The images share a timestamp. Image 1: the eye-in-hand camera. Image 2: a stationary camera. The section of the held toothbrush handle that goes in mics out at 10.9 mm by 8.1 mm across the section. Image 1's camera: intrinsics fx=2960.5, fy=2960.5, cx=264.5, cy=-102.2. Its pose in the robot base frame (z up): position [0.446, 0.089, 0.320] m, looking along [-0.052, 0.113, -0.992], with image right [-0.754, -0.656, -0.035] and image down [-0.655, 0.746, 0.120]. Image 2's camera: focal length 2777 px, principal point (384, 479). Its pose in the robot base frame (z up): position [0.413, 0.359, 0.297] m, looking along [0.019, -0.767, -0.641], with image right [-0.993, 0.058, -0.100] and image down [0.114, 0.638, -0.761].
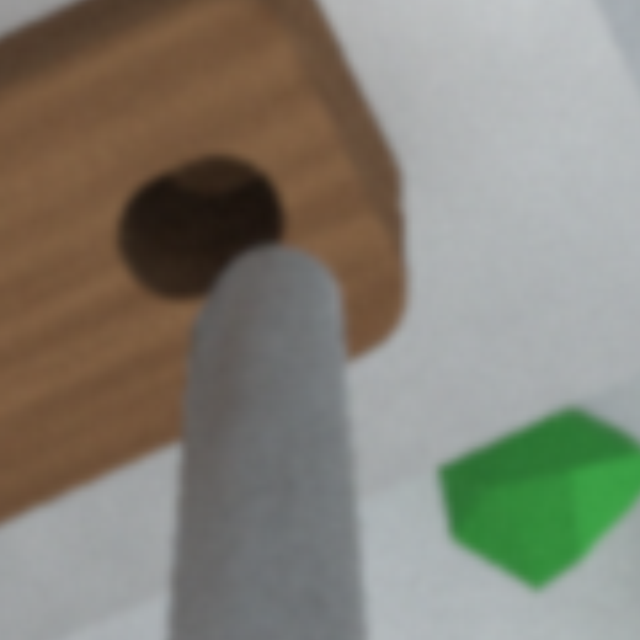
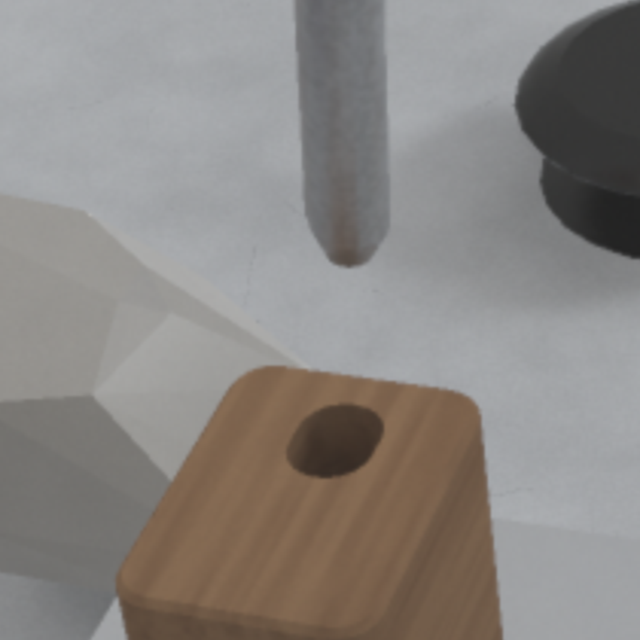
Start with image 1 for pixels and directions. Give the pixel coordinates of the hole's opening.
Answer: (200, 228)
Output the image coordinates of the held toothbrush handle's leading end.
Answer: (264, 305)
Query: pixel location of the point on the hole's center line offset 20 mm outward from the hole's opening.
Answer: (183, 299)
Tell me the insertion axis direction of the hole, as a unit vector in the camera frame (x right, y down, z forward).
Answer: [0.04, -0.12, 0.99]
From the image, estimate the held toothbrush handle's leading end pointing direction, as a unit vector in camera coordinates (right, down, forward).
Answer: [0.00, -0.19, 0.98]
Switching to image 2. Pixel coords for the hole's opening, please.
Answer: (335, 440)
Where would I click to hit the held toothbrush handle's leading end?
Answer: (348, 248)
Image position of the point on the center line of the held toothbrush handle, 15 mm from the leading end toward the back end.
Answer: (343, 124)
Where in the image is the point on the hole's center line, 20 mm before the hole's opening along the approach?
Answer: (313, 286)
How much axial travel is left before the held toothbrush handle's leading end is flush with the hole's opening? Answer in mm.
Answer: 22 mm
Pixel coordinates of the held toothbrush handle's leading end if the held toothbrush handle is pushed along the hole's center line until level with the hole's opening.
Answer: (370, 414)
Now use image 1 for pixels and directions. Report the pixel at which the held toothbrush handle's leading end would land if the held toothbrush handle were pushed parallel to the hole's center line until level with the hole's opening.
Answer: (275, 227)
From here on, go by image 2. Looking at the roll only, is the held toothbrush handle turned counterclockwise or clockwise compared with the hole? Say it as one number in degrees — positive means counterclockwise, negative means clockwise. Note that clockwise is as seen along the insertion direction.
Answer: 31.8
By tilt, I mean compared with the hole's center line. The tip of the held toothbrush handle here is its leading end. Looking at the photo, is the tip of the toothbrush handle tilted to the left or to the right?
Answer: To the left.
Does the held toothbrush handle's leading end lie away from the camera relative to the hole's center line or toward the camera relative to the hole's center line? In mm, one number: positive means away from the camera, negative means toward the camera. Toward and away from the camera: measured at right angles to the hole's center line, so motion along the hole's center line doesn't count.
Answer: 3
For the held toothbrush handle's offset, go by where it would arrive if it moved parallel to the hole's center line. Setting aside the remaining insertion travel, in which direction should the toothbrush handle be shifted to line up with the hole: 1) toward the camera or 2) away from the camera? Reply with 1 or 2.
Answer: 1
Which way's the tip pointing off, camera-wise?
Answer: Away from the camera.
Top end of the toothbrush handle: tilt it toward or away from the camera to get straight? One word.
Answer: away
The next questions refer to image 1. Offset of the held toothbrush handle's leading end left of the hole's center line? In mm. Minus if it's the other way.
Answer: -5
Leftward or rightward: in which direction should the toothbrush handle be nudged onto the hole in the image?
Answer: Leftward
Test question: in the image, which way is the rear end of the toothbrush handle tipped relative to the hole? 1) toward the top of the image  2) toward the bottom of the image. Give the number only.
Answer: 2
